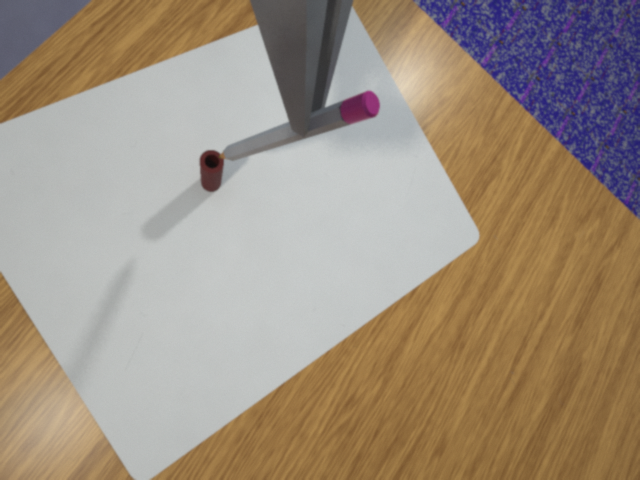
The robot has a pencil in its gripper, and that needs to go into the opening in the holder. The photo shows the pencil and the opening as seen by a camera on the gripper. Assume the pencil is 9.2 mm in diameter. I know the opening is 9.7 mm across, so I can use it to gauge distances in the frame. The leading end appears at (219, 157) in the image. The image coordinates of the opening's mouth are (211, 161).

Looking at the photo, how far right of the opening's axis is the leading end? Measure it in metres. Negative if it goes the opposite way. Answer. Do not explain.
0.005

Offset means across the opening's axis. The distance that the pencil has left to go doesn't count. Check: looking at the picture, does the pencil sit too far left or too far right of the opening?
Too far right

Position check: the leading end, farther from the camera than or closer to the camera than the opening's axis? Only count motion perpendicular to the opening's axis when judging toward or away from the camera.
Closer

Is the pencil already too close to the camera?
Yes

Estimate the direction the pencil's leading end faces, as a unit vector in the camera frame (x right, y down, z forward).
[-0.62, -0.03, 0.79]

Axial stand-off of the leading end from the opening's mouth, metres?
0.021 m

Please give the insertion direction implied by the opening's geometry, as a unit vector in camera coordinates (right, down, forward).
[-0.26, 0.10, 0.96]

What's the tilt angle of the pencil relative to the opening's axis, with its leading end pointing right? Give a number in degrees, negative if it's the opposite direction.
-23

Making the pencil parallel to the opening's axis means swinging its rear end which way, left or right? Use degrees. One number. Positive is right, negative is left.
-23

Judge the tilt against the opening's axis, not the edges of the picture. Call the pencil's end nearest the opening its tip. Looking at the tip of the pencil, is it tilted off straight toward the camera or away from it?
Away

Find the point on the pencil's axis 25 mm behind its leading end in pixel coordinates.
(238, 150)
